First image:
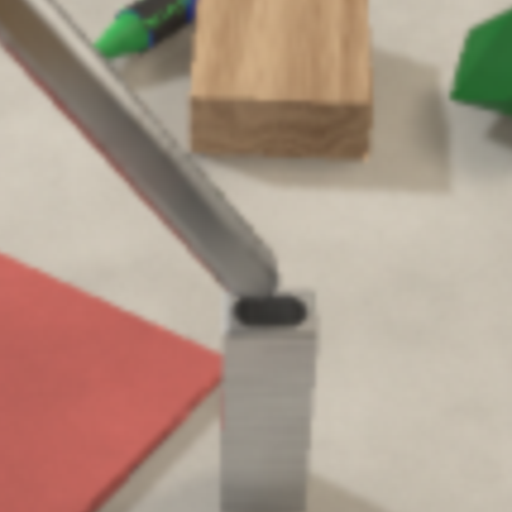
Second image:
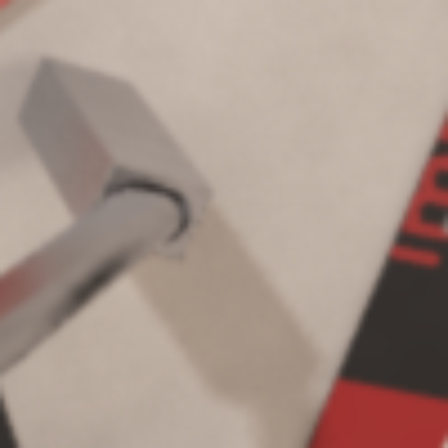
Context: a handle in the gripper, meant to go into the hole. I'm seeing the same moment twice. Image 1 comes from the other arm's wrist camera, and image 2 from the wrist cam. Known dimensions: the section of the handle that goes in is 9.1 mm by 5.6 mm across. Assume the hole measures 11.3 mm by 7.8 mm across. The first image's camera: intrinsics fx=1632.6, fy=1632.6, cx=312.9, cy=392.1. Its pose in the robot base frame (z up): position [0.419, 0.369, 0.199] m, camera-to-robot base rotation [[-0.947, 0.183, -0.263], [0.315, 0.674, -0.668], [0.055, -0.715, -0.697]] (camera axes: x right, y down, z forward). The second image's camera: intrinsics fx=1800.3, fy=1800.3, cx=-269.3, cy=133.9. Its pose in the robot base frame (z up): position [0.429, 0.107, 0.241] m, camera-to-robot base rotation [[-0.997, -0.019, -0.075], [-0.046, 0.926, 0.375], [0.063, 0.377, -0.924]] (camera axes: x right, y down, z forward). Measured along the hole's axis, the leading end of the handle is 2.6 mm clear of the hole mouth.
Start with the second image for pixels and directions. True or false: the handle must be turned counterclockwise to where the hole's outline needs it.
False

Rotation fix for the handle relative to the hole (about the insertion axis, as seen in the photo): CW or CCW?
CW
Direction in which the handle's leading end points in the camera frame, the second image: [0.50, -0.20, 0.84]
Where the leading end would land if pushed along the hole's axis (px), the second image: [148, 197]

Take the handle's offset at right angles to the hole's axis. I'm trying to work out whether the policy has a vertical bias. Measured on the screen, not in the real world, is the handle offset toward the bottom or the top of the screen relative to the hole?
Top

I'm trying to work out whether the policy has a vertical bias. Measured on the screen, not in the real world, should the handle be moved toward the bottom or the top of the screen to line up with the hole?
Bottom
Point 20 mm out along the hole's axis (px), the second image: [196, 285]
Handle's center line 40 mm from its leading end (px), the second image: [38, 294]
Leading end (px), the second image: [153, 206]
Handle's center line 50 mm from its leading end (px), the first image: [55, 53]
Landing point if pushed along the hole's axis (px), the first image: [264, 302]

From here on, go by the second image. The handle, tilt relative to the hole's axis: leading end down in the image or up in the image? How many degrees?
Down, 8 deg

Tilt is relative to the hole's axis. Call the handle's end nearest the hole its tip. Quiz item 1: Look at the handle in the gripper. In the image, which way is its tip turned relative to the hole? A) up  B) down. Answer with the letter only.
B
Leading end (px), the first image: [265, 289]
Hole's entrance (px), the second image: [148, 212]
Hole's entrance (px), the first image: [270, 311]
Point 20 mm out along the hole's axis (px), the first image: [275, 203]

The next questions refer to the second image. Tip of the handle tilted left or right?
Right

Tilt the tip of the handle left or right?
Left

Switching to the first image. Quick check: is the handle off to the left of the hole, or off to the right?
It's off to the left.

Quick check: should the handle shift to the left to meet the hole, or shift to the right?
It should shift to the right.
